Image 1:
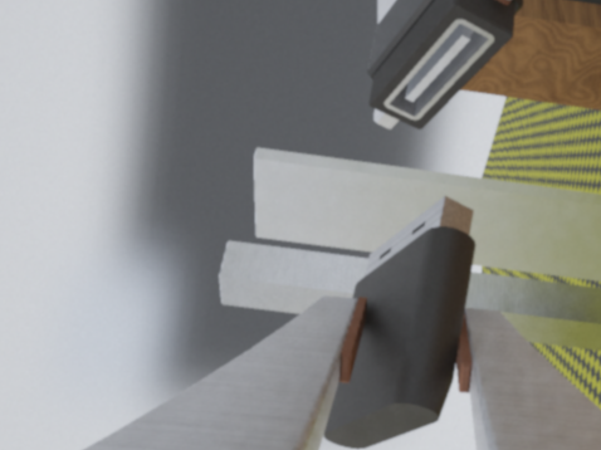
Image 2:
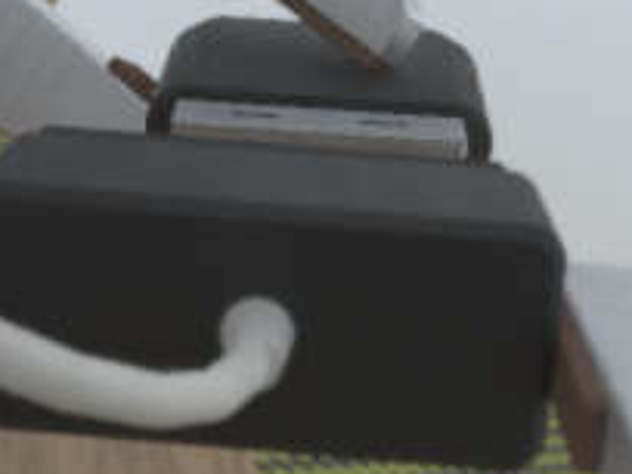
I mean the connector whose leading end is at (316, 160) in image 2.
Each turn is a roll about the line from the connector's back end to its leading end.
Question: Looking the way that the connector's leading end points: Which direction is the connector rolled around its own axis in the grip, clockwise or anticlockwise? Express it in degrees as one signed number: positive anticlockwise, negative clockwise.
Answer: -29
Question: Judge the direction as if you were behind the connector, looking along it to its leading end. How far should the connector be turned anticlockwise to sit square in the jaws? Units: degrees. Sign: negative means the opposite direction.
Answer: 29
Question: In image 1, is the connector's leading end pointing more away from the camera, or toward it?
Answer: Away
